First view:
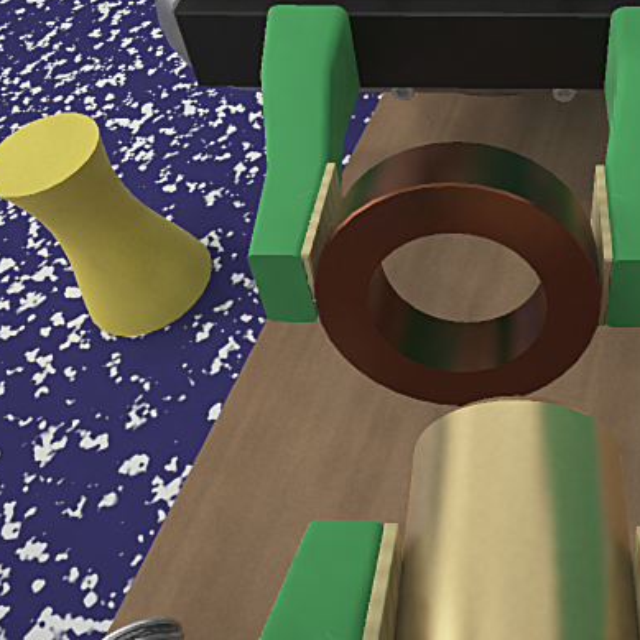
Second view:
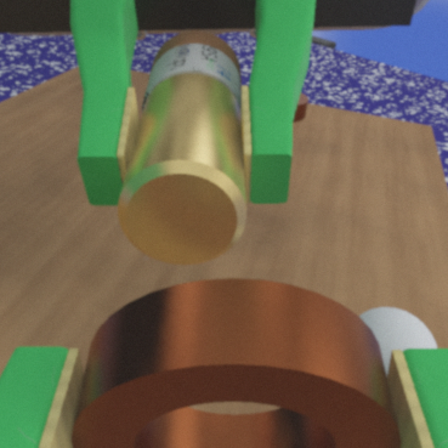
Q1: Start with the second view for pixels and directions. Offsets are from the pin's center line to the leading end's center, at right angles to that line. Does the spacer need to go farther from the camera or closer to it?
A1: Closer to the camera, by 5.8 mm.
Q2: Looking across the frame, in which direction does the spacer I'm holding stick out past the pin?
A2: To the right.
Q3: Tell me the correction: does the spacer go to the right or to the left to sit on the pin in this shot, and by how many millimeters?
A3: To the left, 8.7 millimeters
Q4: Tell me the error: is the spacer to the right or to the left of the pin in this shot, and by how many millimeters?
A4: To the right, 8.7 millimeters
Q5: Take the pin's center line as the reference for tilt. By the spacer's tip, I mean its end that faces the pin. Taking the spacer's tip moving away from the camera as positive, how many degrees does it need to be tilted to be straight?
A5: 9°
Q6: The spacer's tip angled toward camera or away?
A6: toward
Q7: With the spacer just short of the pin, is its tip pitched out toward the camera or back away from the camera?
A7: Out toward the camera
